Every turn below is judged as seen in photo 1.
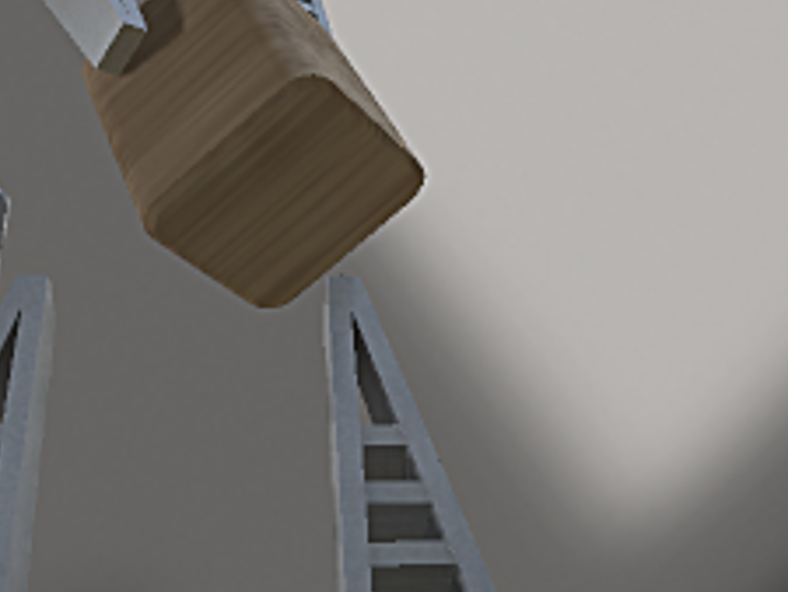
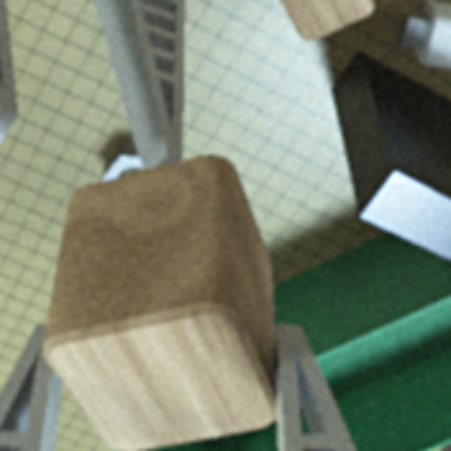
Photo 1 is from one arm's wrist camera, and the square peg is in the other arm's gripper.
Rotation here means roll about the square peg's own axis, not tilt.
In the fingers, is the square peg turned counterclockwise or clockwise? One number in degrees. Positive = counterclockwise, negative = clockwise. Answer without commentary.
-18

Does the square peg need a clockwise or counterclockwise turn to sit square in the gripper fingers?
Counterclockwise
